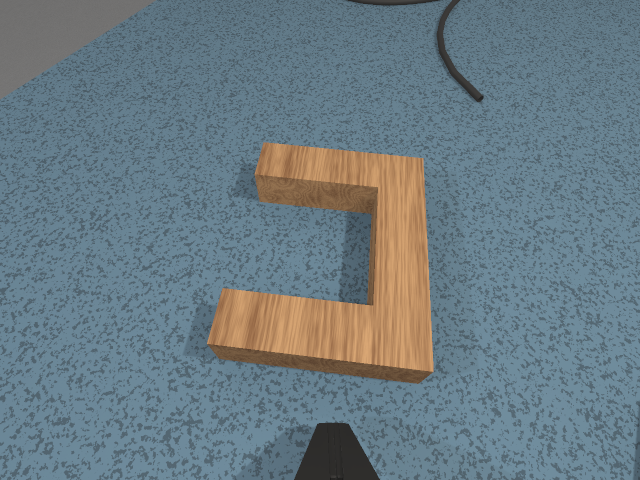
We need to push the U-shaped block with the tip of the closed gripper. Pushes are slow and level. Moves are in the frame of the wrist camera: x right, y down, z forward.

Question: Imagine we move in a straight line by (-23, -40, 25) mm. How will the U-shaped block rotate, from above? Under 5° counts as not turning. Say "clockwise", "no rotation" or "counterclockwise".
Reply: clockwise
